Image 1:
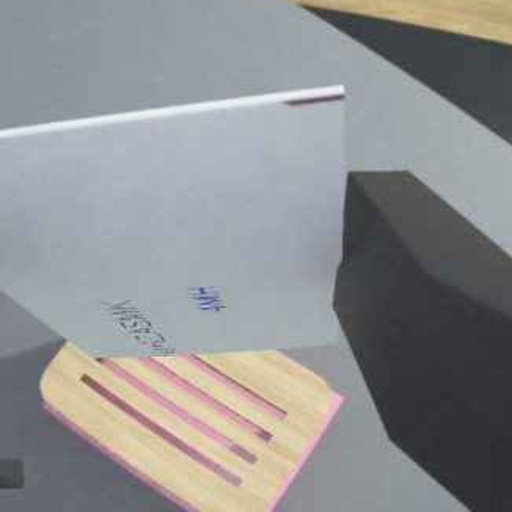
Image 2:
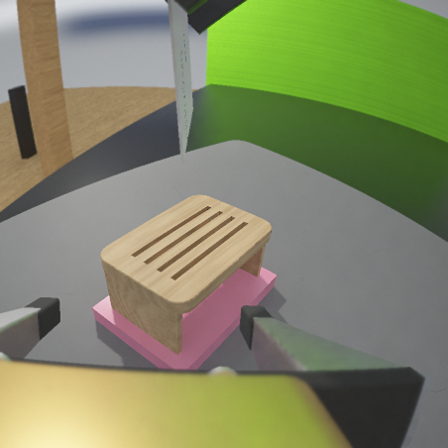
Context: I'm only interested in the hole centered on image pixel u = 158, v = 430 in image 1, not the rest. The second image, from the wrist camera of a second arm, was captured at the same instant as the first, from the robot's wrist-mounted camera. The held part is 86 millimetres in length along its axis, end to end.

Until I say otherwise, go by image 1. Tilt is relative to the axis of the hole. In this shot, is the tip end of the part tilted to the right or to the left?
It's tilted to the right.

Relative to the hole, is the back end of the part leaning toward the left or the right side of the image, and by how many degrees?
Toward the left side, 8 degrees

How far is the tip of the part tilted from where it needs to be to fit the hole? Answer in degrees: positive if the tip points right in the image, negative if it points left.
+8°

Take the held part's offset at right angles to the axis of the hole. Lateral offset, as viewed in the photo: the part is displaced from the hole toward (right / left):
Right

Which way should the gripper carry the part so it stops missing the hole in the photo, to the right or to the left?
It should carry it to the left.

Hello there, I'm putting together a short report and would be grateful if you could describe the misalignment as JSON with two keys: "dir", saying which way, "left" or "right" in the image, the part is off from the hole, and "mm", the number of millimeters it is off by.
{"dir": "right", "mm": 17.1}

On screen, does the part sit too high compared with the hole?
Yes

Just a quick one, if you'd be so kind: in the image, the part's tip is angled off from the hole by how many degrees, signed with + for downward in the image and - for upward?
+4°

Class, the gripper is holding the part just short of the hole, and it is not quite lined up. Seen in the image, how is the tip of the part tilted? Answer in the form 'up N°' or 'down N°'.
down 4°

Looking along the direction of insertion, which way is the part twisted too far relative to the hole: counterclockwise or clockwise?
counterclockwise

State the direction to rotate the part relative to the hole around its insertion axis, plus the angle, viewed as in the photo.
clockwise, 35°

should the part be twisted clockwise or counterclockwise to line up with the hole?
clockwise
